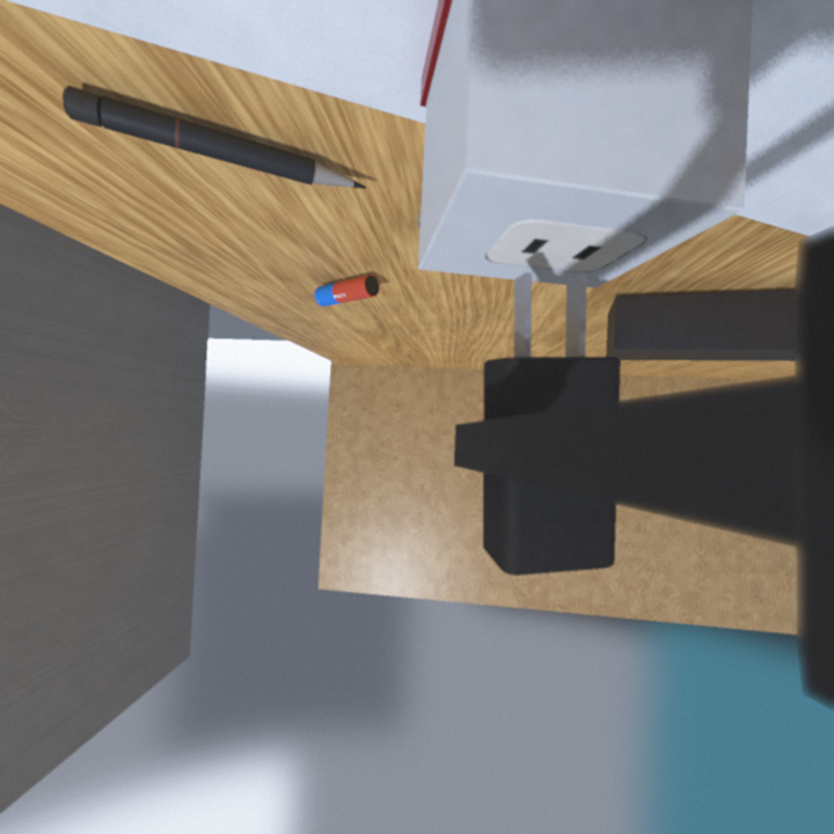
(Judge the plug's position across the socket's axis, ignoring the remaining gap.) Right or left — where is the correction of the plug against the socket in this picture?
Right
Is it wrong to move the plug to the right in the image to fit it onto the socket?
No
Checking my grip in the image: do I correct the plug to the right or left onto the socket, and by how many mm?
Right, 2 mm
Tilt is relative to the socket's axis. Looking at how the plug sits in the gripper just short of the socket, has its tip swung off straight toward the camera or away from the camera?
Its tip has swung 6° toward the camera.
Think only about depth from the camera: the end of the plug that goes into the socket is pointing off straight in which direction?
Toward the camera
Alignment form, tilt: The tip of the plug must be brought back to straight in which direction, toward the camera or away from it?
The tip must be brought back 6° away from the camera.
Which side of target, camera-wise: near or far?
Near.
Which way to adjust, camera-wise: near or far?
Far.
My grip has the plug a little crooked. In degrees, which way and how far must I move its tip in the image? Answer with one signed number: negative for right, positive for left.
-2°
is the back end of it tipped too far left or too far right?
right
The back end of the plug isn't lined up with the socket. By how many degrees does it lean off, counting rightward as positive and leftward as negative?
+2°
